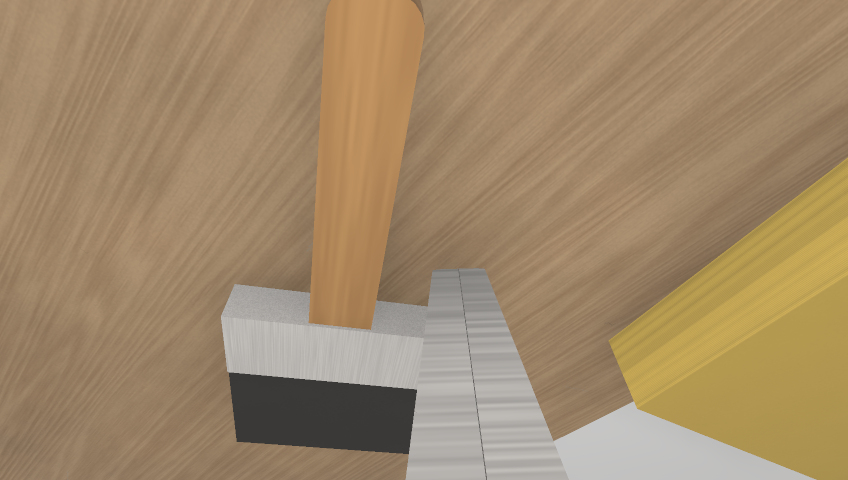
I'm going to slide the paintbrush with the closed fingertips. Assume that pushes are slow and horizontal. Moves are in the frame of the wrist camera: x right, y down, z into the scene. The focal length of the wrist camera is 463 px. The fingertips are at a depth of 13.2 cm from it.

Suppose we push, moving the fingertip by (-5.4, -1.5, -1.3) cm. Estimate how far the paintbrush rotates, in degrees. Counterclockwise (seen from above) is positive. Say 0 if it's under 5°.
30
